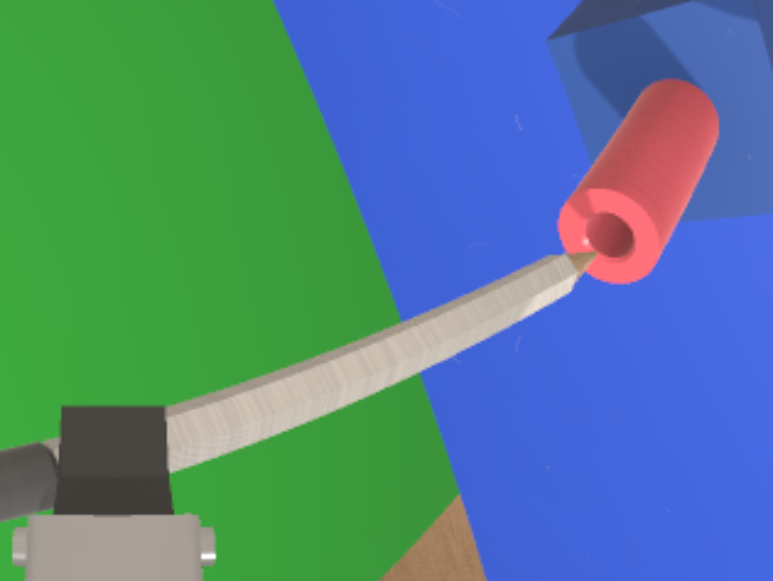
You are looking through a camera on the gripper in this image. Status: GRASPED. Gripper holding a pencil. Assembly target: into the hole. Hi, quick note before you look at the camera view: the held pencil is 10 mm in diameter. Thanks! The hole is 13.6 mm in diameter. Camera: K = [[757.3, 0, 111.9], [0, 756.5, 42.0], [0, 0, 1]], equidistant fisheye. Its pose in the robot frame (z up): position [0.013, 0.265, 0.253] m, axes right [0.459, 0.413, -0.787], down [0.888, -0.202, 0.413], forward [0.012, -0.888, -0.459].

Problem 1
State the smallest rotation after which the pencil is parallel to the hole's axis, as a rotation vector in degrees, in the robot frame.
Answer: [-1, 21, 0]

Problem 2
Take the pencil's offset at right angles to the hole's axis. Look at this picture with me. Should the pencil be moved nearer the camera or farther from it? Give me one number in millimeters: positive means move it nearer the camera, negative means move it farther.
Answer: +1 mm

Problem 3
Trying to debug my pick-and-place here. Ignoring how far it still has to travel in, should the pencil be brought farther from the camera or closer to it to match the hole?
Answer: Closer

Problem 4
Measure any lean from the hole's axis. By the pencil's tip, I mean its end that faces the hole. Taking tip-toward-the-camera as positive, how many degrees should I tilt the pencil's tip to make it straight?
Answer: 14 degrees

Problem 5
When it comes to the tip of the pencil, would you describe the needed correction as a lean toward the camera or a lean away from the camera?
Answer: Toward

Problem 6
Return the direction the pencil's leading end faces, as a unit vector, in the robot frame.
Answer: [0.36, 0.02, -0.93]

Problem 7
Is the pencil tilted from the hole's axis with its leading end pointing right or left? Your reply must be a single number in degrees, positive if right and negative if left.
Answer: 15

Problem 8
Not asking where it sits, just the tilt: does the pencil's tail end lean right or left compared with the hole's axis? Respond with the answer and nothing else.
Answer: left
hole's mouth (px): (607, 237)
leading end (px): (595, 253)
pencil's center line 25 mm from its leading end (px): (540, 283)
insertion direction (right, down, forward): [0.79, -0.41, 0.46]
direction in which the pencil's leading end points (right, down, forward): [0.91, -0.07, 0.41]
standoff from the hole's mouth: 5 mm
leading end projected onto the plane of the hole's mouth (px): (604, 240)
